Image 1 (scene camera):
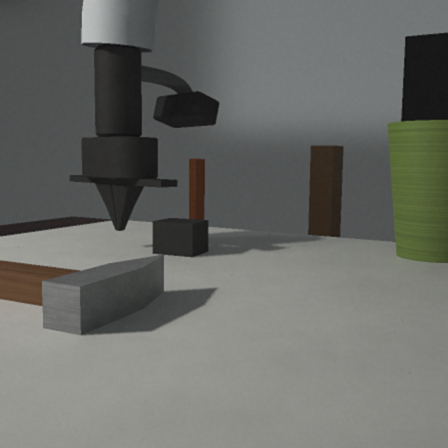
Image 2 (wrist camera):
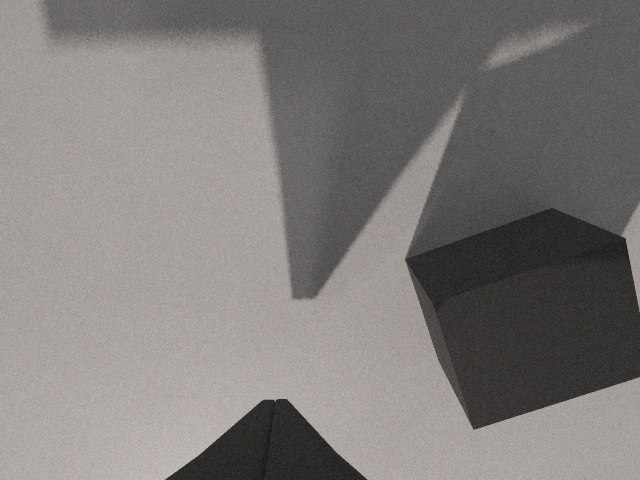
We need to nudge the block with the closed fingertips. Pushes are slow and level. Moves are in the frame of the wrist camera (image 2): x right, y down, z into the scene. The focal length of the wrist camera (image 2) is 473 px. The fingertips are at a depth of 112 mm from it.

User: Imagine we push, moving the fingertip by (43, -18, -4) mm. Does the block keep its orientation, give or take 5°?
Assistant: Yes

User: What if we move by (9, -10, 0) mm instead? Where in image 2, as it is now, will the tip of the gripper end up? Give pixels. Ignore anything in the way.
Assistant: (312, 368)

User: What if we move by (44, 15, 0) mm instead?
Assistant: (459, 472)
